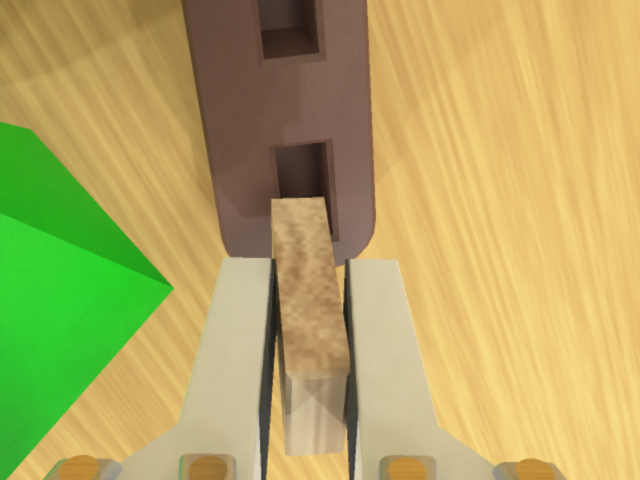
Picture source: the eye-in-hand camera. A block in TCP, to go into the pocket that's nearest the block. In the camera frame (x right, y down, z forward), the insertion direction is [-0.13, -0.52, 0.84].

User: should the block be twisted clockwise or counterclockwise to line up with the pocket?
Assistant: counterclockwise

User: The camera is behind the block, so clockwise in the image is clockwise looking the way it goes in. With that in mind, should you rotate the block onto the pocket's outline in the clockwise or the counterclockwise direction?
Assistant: Rotate it in the counterclockwise direction.

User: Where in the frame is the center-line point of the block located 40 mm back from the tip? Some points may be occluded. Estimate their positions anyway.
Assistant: [315, 406]

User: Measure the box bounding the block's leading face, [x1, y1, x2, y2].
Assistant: [275, 198, 318, 275]

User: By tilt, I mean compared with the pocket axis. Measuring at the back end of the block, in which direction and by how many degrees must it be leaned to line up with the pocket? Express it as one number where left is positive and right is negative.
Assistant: -3°

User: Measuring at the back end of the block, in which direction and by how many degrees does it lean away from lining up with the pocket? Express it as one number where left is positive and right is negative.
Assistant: +3°

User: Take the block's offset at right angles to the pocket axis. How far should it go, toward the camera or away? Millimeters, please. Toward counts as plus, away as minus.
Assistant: +2.8 mm

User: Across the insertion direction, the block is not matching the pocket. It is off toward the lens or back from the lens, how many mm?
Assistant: Back from the lens, 2.8 mm.

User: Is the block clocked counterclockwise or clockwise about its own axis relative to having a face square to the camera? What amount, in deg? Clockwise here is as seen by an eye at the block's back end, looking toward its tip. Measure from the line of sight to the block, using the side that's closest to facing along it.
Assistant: Clockwise, 6°

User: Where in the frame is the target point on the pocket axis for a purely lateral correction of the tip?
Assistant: [312, 222]

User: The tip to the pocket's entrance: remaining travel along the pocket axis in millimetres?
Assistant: 10.9 mm

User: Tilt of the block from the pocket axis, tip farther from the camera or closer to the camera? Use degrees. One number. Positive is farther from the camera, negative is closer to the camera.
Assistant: -9

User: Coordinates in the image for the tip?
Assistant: [296, 238]

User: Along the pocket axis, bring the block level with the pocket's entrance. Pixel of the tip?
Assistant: [291, 210]

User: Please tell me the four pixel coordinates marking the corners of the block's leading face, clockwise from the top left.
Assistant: [275, 199], [318, 198], [315, 273], [276, 275]
